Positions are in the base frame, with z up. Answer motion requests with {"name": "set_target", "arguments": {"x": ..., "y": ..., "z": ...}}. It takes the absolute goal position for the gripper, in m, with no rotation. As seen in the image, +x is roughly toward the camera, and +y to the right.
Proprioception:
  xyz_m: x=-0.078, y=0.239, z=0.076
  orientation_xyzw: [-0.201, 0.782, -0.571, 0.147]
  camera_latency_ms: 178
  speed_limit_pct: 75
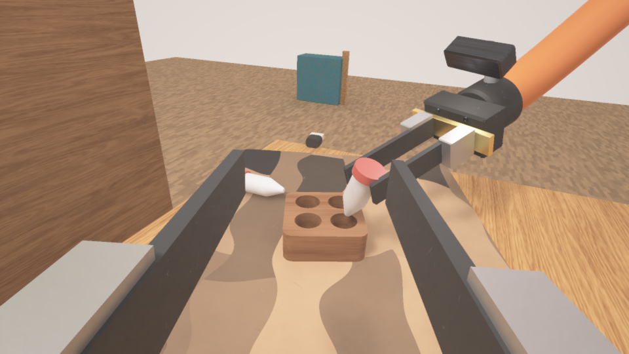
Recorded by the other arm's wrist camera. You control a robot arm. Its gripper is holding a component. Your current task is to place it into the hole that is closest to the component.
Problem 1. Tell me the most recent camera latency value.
178 ms
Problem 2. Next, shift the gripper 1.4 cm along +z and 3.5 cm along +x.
{"name": "set_target", "arguments": {"x": -0.043, "y": 0.239, "z": 0.090}}
